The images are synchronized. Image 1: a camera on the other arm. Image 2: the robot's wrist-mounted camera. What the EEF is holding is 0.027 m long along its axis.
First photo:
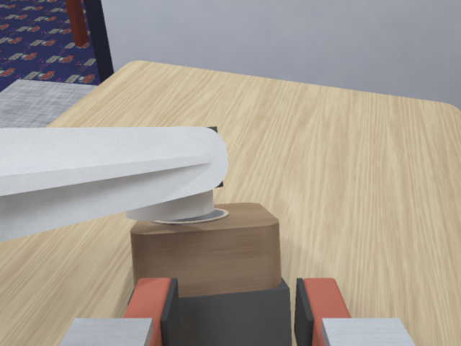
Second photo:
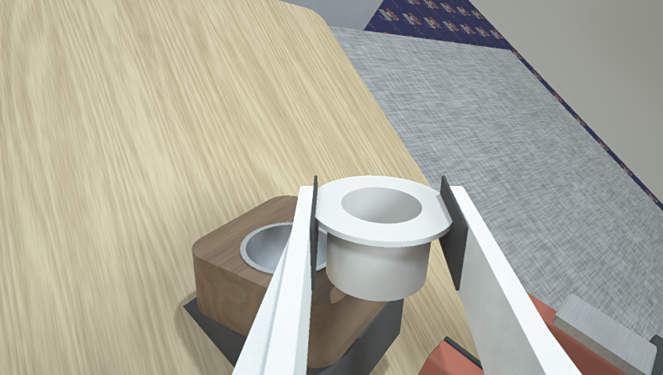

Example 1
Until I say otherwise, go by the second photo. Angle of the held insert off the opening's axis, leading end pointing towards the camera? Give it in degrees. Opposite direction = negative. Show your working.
If it were straight, the held insert would be seen about 56° from end-on
It's seen about 56° from end-on
Its tail end leans 56 - 56 = 0°
So: 0

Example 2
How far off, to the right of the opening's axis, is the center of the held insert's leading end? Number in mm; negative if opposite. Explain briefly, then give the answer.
Leading end at (375, 269), opening at (290, 246)
Gap along the axis ≈ 9.6 mm
Pushed straight in, it lands at (373, 291)
Its miss has a component of 84.9 px to the right
Scale that way ≈ 2.48 px/mm
Offset = 84.9 / 2.48 = 34.2 mm
So: 34.2

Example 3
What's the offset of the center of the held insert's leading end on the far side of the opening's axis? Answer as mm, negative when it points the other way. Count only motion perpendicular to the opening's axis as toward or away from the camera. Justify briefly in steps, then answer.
The second photo: leading end at (375, 269), opening at (290, 246)
The first photo: leading end at (170, 212), opening at (189, 214)
Let g be the gap along the axis, d the offset away from the second photo's camera, and s the offset to the right in the second photo
s ≈ 34.3 mm
In the second photo it looks -9.0 mm out along the axis: 0.85 g + 0.52 d - 0.05 s = -9.0
In the first photo it looks -7.8 mm across the axis (right is positive): 0.86 d + 0.51 s = -7.8
Solving: g = 9.4 mm, d = -29.4 mm
So: -29.4
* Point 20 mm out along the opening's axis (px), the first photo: (187, 177)
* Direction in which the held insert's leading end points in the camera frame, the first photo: [0.05, 1.00, 0.07]
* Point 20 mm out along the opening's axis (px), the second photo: (290, 204)
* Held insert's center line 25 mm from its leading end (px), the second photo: (380, 209)
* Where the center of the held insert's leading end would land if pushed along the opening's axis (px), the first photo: (171, 234)
